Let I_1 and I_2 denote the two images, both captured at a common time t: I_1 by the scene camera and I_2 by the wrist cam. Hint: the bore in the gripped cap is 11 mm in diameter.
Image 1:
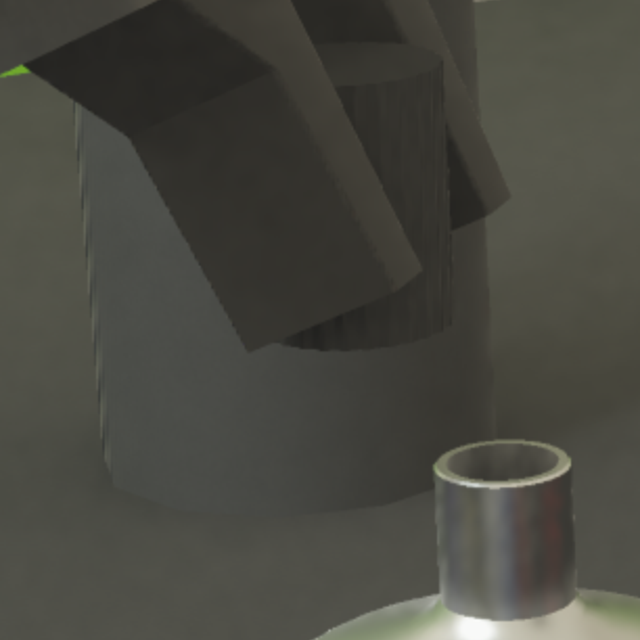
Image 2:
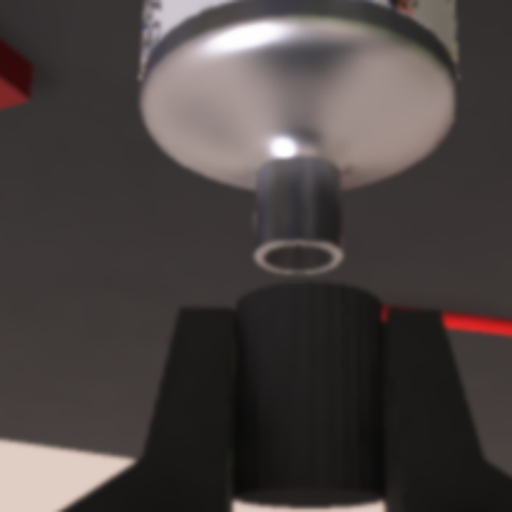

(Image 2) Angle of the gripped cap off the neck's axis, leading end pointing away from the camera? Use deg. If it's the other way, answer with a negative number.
0

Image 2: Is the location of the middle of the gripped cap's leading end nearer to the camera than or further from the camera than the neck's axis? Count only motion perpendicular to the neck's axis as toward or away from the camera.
Nearer

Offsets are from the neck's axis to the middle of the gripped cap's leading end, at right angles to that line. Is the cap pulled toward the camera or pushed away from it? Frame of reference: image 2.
pulled

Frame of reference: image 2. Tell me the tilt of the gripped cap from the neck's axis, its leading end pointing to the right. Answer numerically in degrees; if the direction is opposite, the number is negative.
0
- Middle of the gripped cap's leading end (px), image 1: (355, 321)
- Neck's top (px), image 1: (502, 461)
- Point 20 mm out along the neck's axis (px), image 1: (491, 204)
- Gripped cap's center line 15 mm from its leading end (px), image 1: (344, 127)
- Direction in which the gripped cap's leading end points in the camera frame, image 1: [0.04, 0.96, 0.27]
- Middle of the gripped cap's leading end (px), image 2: (308, 307)
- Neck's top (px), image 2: (298, 258)
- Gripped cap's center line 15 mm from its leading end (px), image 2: (309, 450)
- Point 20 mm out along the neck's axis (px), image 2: (298, 424)
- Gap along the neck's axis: 10 mm
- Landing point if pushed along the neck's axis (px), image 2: (308, 216)
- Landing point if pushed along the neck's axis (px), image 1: (362, 448)
